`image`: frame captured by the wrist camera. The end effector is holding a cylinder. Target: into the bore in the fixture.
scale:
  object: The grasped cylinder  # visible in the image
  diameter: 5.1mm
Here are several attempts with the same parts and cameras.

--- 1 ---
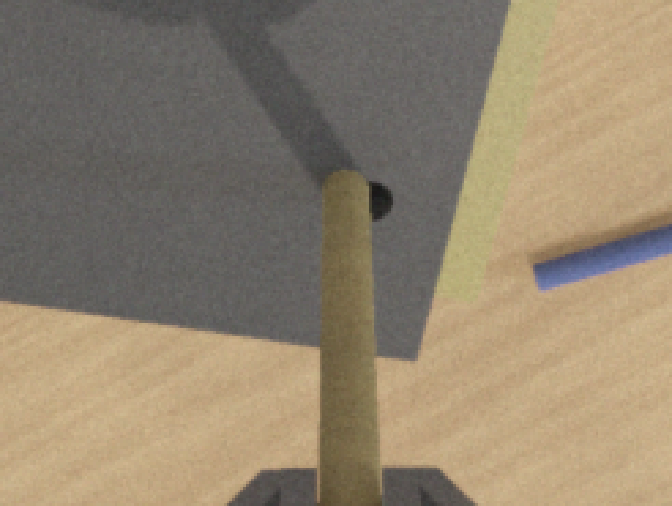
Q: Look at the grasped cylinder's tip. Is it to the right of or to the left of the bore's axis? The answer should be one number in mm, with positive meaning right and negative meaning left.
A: -2.6
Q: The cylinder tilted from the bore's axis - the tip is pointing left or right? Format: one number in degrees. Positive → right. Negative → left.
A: 0.0
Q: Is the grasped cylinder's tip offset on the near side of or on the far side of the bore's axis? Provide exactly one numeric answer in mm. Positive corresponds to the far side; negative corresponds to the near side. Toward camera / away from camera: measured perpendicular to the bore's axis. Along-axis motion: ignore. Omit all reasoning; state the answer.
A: -1.8
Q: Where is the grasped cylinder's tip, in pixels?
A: (345, 190)
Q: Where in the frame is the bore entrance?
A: (369, 201)
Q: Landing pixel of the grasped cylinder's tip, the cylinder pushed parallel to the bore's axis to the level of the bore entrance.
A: (345, 188)
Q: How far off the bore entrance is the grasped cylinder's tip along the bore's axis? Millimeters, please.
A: 0.3 mm

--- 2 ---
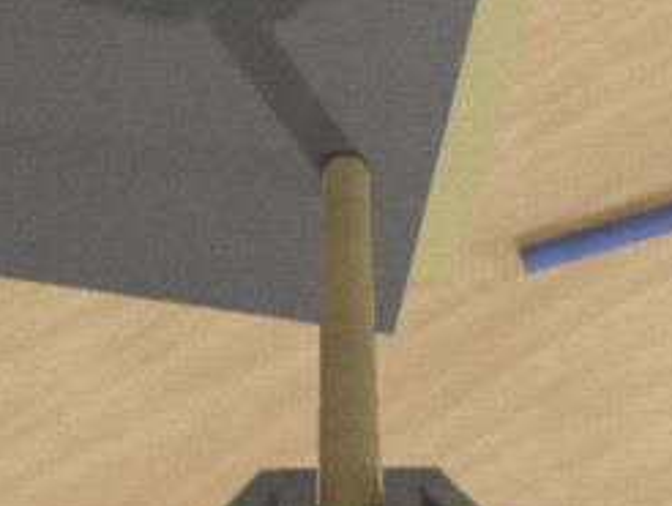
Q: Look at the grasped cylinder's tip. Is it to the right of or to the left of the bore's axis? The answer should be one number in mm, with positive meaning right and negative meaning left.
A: 0.0
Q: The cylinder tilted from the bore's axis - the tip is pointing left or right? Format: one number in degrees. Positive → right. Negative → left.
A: 0.0
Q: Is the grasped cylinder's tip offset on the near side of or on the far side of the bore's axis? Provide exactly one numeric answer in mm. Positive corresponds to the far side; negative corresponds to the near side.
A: 0.0
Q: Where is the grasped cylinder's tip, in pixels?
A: (345, 174)
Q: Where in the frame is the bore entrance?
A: (345, 172)
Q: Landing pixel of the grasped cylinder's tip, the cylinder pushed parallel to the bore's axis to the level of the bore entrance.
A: (345, 172)
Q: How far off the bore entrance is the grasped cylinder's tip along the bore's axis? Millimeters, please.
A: 0.5 mm

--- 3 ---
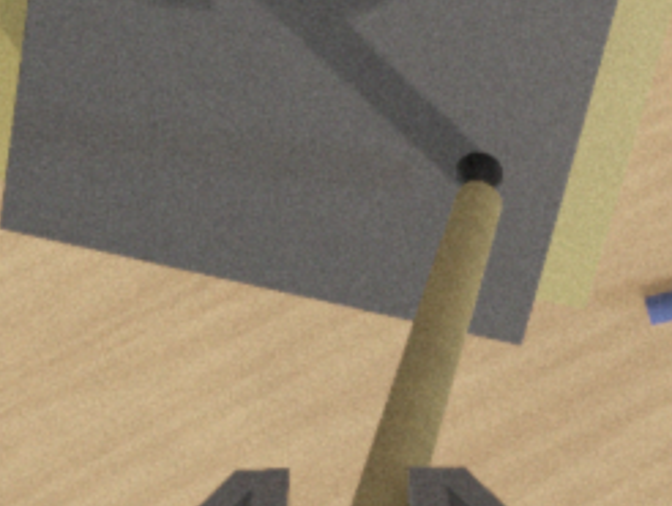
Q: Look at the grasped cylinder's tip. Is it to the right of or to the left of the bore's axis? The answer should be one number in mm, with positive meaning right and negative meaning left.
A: -0.1
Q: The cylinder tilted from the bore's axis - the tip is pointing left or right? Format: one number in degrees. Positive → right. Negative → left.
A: +10.0
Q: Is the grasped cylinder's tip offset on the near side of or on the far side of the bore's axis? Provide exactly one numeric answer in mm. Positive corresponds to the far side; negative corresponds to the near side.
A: +1.3
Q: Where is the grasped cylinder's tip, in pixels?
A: (478, 202)
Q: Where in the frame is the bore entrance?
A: (479, 172)
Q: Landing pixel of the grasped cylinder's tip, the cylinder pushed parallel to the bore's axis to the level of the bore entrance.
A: (478, 182)
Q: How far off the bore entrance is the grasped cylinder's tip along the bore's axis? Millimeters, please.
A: 3.9 mm

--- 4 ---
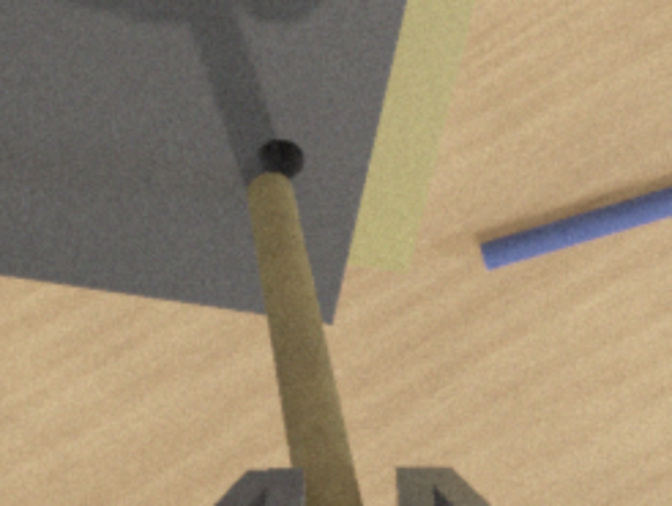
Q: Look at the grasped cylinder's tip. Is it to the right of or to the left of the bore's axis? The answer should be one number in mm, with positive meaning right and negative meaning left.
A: -0.9
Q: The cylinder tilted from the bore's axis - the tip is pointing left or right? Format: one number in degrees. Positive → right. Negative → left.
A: -8.6
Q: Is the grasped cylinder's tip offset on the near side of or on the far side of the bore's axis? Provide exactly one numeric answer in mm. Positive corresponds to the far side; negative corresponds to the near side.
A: +3.5
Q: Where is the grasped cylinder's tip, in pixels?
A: (269, 193)
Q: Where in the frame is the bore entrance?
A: (280, 159)
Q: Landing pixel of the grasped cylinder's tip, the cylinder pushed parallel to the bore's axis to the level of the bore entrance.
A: (270, 186)
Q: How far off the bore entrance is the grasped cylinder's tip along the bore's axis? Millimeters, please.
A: 1.3 mm

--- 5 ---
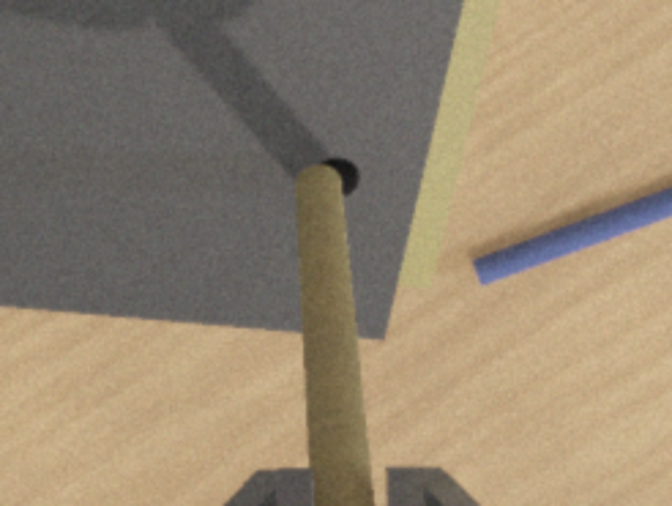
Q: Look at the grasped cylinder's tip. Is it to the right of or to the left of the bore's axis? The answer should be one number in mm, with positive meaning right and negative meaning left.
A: -2.1
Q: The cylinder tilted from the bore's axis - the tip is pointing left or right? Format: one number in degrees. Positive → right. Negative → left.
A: +2.1
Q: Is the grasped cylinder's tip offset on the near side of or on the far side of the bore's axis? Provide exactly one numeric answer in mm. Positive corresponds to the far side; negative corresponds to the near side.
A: -1.0
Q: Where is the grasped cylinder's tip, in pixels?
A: (318, 184)
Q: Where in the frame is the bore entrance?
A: (336, 178)
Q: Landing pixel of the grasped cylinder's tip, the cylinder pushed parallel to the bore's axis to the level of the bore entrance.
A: (316, 174)
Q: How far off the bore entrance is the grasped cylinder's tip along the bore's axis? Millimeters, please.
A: 2.1 mm

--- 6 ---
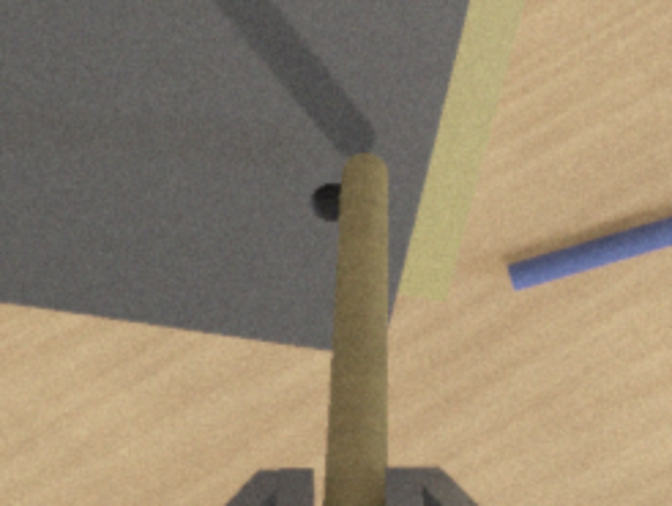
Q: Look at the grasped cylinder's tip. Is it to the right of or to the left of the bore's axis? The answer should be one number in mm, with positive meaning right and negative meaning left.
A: +3.6
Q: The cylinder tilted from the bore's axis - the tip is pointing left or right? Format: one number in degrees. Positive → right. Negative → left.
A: +2.3
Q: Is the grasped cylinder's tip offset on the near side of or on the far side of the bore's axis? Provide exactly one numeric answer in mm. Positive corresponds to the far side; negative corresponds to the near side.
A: -6.8
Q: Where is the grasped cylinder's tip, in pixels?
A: (365, 173)
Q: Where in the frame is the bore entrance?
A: (333, 202)
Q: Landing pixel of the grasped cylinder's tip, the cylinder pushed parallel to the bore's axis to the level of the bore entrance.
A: (364, 151)
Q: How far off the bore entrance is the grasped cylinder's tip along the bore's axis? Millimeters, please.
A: 4.1 mm

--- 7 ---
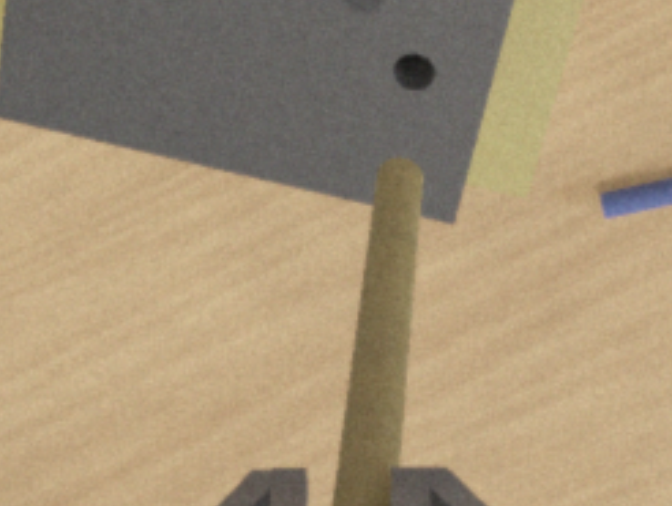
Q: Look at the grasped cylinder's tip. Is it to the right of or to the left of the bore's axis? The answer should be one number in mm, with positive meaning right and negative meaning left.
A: 0.0
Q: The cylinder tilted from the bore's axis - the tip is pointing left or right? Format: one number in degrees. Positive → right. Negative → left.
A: -0.8
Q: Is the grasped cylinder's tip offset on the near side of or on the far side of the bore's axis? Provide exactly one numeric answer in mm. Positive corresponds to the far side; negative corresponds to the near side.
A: 0.0
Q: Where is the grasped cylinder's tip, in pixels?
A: (399, 177)
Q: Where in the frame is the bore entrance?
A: (414, 72)
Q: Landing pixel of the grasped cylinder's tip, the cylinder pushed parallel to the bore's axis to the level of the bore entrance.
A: (413, 72)
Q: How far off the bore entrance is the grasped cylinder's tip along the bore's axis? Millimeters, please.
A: 22.8 mm

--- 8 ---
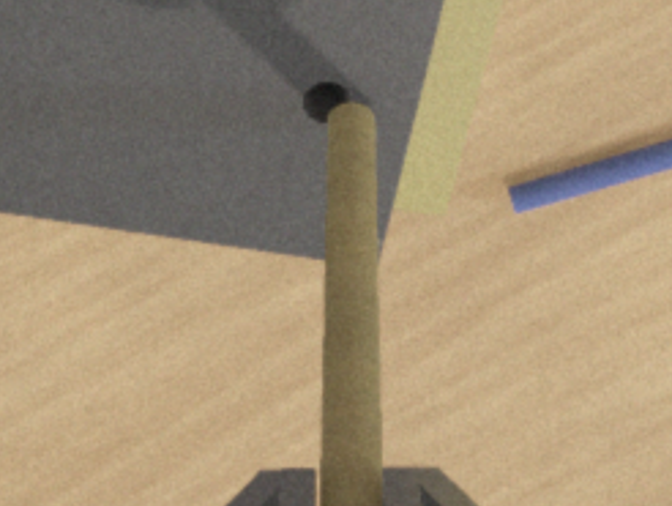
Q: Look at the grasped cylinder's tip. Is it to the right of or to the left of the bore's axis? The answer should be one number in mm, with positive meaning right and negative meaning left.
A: +2.6
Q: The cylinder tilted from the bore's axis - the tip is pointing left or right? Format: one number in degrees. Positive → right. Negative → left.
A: +0.8
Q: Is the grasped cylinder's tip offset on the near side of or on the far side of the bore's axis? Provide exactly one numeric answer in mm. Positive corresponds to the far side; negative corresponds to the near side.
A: +1.4
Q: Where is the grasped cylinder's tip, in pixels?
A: (351, 120)
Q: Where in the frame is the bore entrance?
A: (327, 102)
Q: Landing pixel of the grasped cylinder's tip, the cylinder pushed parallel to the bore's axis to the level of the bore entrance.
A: (351, 113)
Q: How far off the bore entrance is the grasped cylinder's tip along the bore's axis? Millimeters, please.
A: 1.5 mm
